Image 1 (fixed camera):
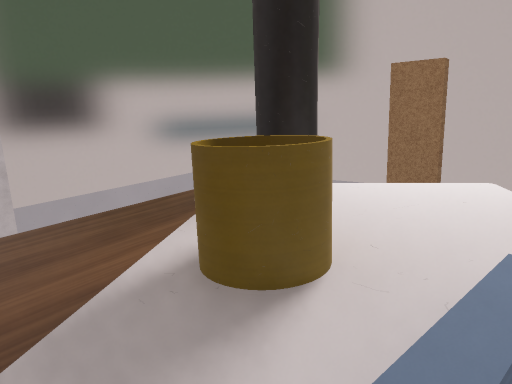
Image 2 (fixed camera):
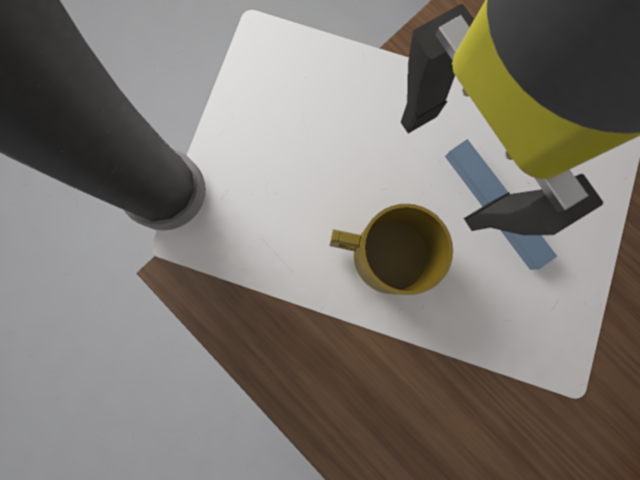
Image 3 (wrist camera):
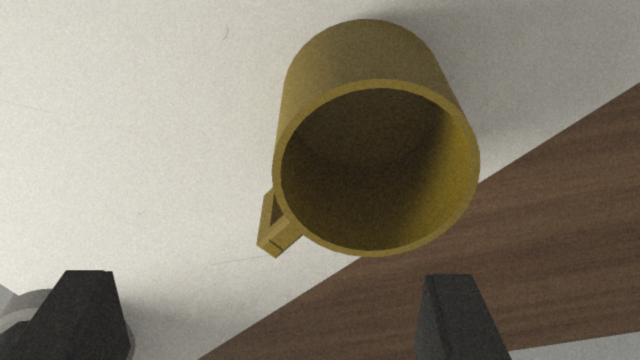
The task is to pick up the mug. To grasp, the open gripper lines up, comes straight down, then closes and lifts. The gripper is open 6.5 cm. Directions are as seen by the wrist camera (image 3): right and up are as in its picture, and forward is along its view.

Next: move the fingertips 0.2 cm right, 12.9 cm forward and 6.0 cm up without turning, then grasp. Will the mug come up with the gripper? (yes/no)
yes

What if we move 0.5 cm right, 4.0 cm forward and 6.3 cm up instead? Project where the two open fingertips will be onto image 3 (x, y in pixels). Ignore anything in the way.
[188, 61] and [411, 64]

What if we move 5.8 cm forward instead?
[186, 267] and [386, 269]

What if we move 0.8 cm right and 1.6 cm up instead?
[159, 236] and [455, 239]

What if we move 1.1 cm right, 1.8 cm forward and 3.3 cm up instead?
[191, 161] and [448, 164]

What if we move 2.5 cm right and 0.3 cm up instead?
[234, 297] and [530, 300]
